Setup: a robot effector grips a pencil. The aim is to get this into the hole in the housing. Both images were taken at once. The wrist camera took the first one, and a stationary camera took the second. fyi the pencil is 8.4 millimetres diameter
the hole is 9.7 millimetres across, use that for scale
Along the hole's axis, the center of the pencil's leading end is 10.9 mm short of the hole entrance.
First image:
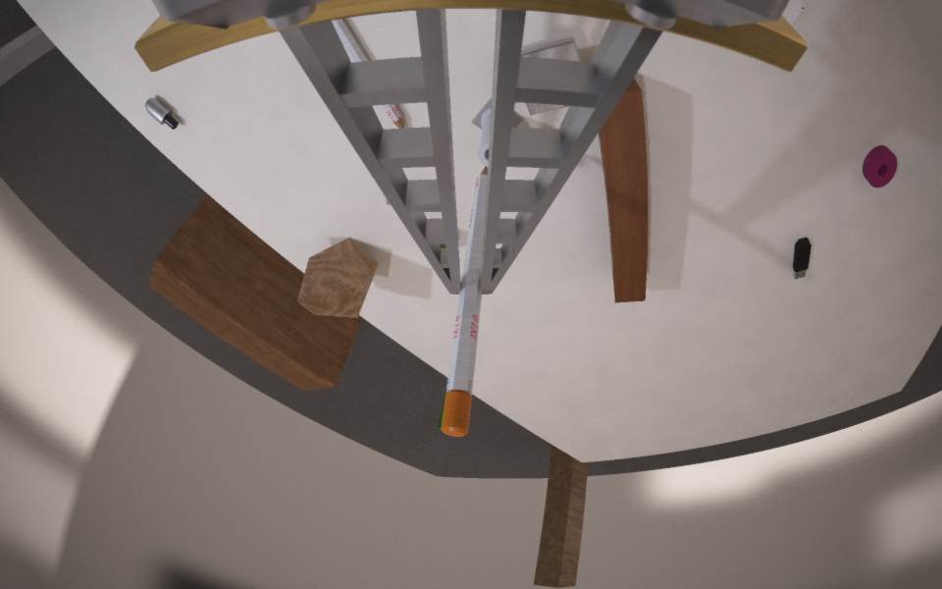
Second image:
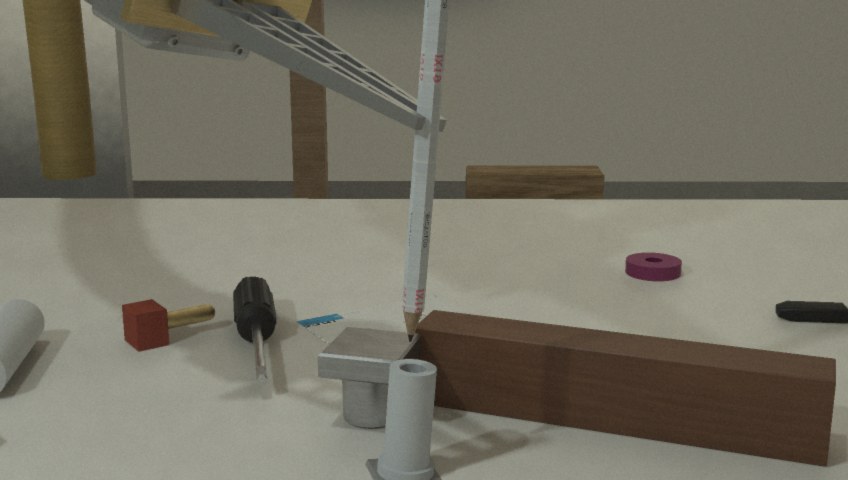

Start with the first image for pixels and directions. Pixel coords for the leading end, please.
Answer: x=485, y=166
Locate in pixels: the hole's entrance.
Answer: x=493, y=155
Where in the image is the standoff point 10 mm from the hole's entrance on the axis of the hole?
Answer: x=492, y=165
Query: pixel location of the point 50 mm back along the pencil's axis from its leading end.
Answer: x=478, y=232
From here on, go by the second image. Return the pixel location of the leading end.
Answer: x=410, y=341
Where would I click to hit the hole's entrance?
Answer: x=413, y=367
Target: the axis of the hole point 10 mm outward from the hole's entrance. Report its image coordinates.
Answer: x=415, y=341
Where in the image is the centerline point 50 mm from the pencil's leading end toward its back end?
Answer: x=420, y=206
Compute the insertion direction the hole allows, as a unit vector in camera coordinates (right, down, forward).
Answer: [-0.07, 0.97, 0.24]
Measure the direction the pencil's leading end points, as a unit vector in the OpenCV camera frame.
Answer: [-0.08, 0.97, 0.22]
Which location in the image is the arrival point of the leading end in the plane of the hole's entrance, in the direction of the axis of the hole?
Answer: x=408, y=369
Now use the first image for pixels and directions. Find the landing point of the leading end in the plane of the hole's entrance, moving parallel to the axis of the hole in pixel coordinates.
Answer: x=487, y=155
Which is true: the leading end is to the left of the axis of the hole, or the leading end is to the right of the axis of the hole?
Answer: left
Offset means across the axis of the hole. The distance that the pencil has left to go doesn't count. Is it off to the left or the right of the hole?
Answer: left
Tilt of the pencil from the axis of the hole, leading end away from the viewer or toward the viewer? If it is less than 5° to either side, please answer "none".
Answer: none
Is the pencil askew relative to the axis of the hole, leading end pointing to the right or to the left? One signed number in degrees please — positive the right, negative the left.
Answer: -1
